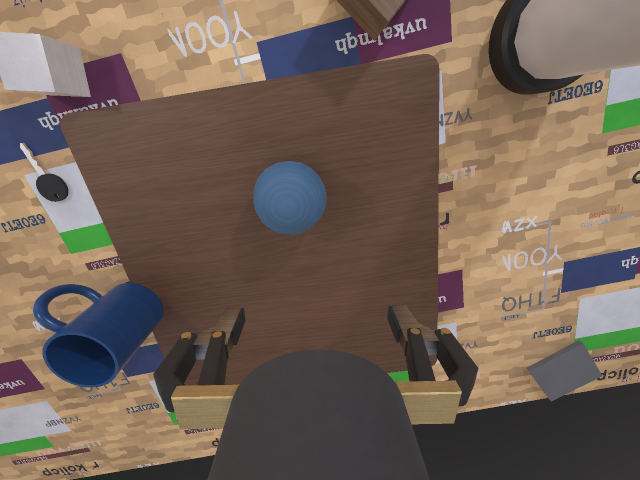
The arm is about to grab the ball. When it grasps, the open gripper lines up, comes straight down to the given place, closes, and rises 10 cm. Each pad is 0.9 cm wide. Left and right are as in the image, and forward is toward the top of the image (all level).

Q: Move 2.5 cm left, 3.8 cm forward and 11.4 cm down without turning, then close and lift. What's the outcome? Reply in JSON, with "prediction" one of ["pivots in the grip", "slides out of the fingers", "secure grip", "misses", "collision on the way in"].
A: {"prediction": "secure grip"}
